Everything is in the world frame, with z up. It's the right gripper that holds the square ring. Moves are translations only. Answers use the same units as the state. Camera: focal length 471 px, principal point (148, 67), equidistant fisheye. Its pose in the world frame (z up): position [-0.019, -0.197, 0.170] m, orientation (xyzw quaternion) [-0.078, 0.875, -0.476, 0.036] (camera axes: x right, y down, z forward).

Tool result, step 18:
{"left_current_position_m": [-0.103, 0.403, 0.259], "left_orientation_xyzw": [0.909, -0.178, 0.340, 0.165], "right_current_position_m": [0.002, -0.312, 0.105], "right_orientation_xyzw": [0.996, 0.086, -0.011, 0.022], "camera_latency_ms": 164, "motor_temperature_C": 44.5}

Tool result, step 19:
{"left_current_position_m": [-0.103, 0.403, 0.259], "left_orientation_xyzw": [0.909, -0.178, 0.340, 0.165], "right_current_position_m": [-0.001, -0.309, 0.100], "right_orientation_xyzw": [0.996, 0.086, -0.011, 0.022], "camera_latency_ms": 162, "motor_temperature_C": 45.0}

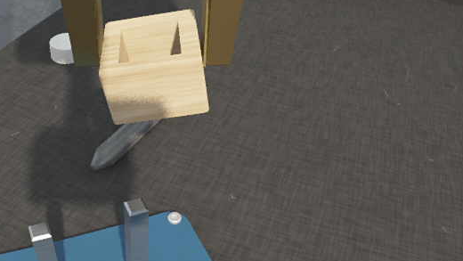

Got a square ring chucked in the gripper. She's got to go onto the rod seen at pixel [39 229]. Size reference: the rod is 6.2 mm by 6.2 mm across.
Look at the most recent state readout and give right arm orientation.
[0.996, 0.086, -0.011, 0.022]
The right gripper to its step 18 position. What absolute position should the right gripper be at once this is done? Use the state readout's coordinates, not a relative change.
[0.002, -0.312, 0.105]
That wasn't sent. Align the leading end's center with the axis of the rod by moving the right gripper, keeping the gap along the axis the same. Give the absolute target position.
[0.030, -0.277, 0.100]
